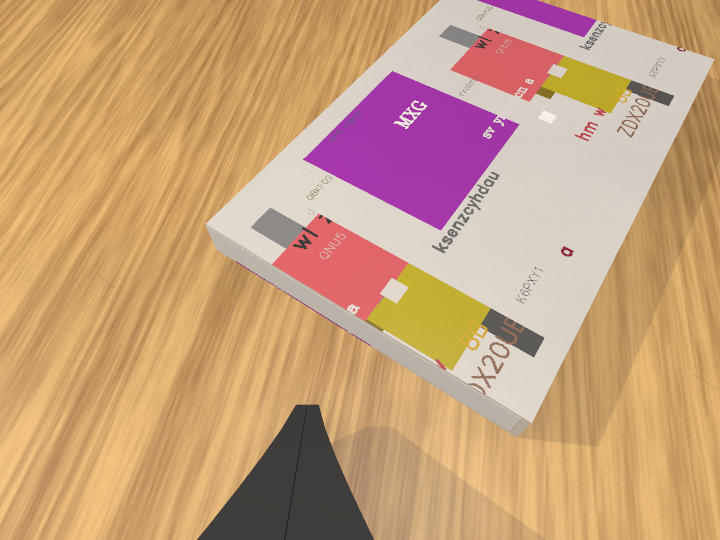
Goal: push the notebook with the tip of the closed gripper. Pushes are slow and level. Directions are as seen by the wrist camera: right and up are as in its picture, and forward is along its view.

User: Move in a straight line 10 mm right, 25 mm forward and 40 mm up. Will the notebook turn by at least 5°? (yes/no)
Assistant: yes
